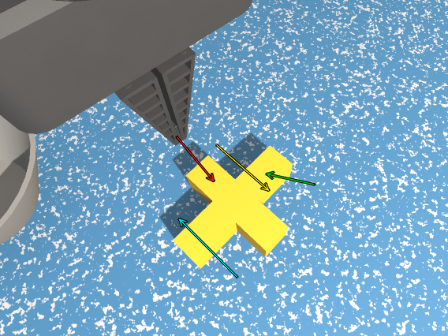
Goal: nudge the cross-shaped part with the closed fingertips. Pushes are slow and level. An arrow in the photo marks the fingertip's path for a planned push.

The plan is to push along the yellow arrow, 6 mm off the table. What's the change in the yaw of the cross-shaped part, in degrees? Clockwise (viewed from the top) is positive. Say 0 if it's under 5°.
29
